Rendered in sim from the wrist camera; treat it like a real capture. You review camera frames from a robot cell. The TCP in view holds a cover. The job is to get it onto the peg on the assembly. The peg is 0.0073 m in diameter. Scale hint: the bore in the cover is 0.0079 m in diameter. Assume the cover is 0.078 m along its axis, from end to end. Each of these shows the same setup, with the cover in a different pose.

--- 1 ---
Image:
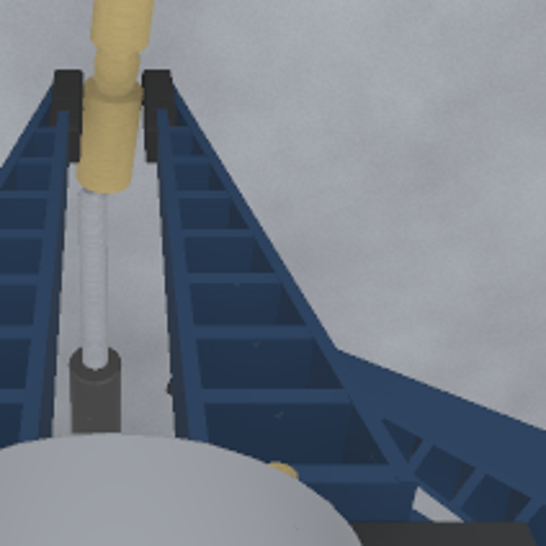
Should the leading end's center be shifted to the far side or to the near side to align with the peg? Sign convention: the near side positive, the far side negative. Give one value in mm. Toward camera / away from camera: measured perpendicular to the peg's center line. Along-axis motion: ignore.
-3.7
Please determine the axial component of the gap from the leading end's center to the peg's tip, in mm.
6.3

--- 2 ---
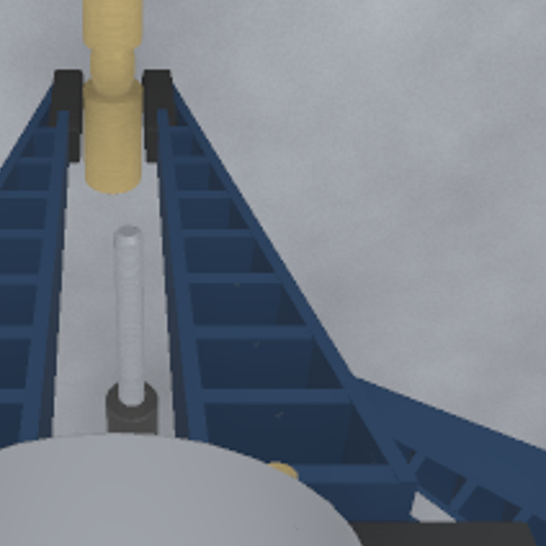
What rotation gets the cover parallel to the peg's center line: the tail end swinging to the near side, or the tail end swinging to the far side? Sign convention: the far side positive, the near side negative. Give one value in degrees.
0
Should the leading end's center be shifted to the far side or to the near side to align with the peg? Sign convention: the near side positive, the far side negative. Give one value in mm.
1.9
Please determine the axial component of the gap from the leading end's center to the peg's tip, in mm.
15.0

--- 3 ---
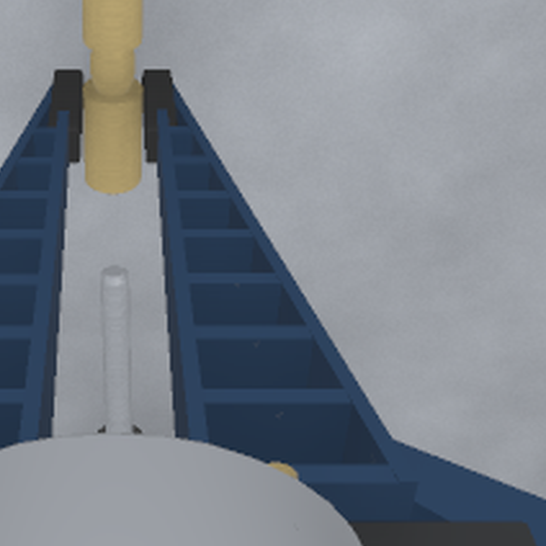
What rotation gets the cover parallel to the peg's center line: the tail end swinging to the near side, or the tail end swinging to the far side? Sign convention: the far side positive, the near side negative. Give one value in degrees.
2
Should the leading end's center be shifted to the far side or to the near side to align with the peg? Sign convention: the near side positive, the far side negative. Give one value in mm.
4.4
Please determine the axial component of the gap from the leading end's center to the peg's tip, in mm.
24.9

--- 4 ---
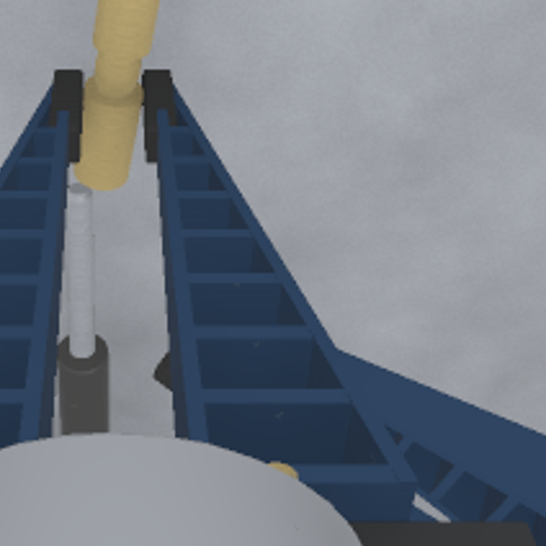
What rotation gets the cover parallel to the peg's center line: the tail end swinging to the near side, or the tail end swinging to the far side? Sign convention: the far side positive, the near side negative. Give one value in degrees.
1
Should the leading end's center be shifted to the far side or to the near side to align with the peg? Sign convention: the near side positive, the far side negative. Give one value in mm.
-0.4
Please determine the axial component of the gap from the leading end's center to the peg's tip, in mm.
5.3
